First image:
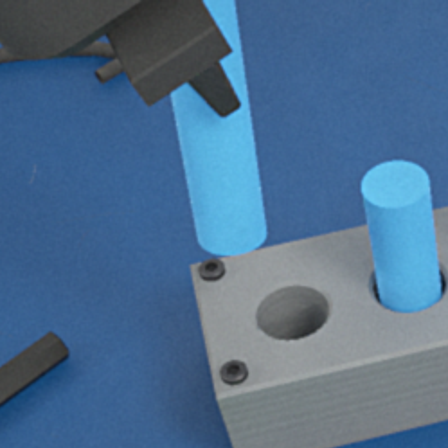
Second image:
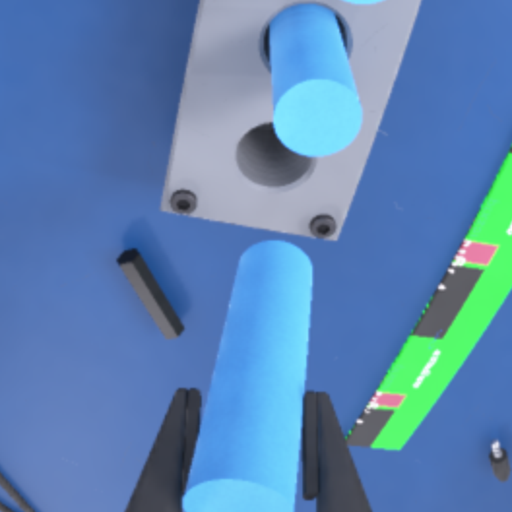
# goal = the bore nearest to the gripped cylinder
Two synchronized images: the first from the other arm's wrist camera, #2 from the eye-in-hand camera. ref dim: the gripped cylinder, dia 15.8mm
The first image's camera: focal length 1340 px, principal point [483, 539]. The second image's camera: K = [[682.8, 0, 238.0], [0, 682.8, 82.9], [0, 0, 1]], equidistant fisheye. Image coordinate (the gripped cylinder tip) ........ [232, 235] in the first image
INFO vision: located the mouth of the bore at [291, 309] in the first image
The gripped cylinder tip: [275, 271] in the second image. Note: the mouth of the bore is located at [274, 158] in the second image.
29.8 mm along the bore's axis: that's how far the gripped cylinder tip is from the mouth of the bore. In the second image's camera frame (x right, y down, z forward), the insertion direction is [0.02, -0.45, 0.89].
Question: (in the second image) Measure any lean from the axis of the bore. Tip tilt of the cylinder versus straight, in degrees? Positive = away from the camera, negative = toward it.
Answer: +7°
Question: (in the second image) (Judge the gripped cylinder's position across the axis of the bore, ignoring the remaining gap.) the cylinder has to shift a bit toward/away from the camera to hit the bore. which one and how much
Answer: toward, 9.3 mm
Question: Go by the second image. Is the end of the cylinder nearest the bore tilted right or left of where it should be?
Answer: right
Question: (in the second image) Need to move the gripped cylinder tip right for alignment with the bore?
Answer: yes
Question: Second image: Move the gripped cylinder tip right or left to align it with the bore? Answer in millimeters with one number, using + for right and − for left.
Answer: 0.7
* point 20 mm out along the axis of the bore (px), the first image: [277, 251]
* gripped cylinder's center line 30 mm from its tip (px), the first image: [213, 118]
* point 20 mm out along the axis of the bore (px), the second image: [276, 208]
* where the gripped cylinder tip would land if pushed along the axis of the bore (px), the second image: [272, 189]
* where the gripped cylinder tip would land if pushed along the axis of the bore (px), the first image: [257, 322]
